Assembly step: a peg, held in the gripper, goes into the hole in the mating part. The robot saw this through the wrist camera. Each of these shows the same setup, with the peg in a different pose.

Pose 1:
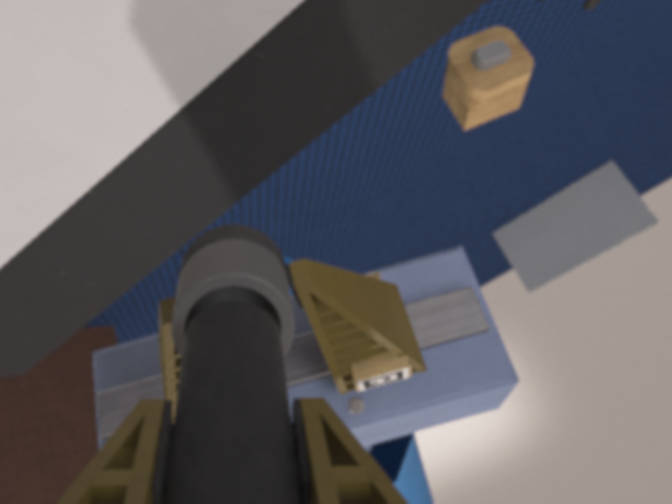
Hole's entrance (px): (233, 329)

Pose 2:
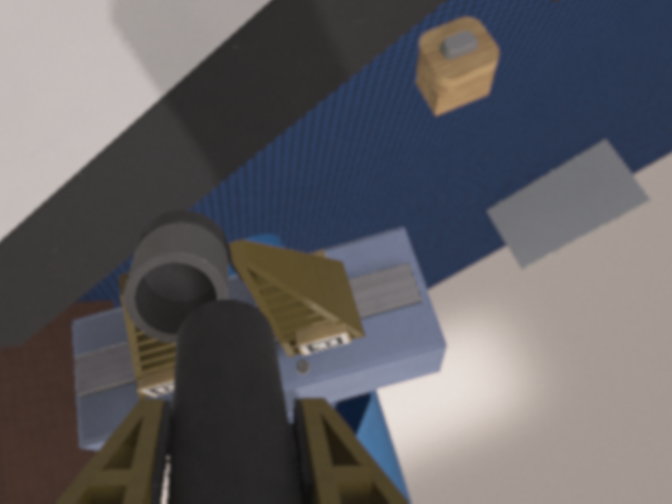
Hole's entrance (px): (175, 299)

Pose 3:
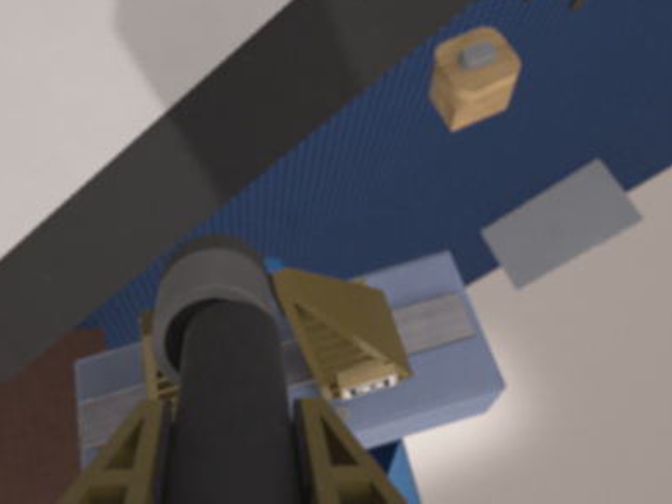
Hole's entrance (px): (214, 342)

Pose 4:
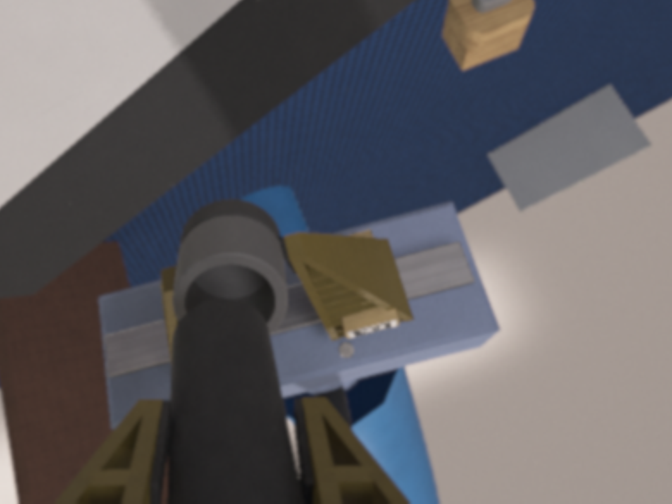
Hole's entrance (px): (230, 302)

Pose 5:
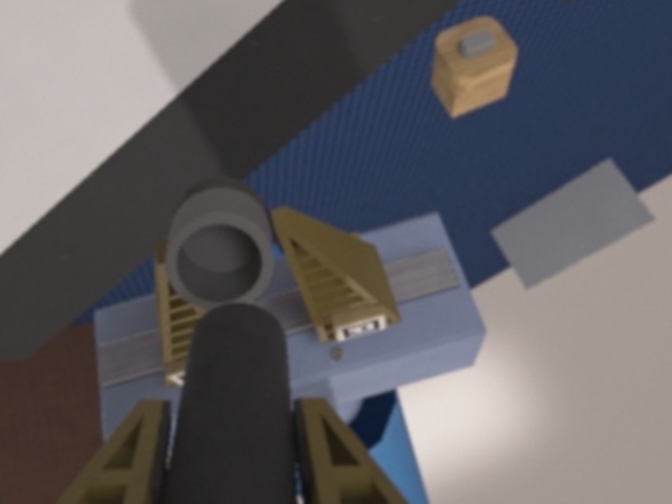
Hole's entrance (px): (219, 263)

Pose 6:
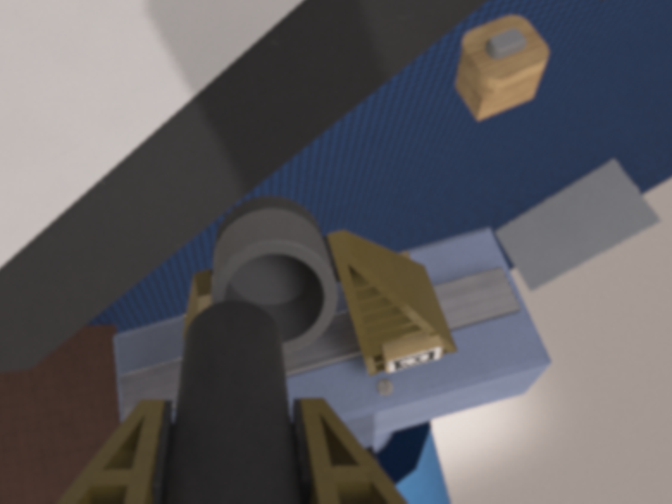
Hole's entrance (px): (274, 299)

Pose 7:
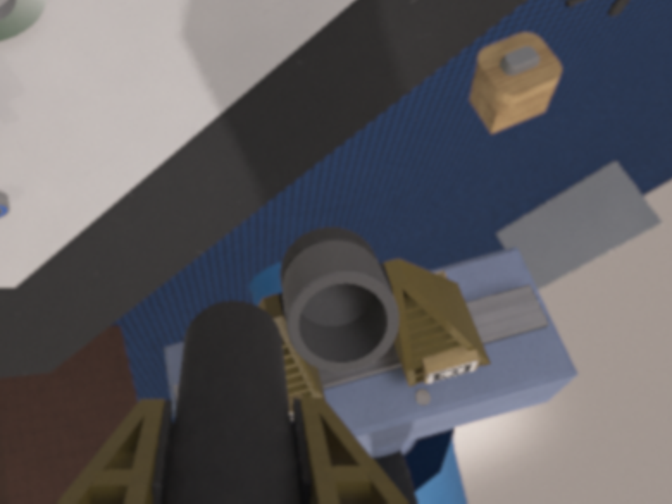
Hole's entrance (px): (343, 323)

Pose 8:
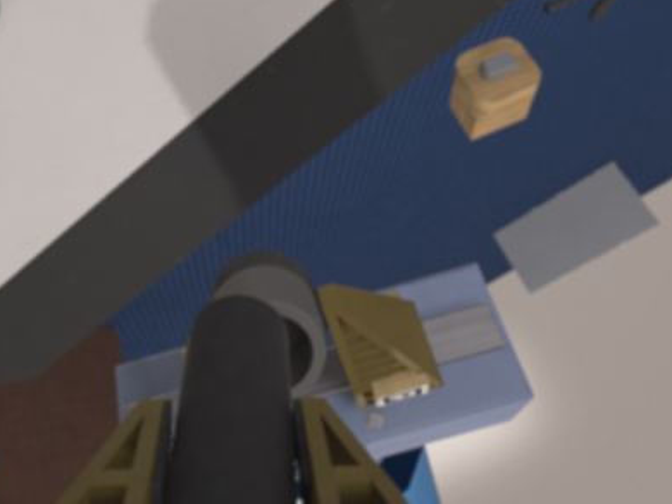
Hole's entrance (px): (266, 355)
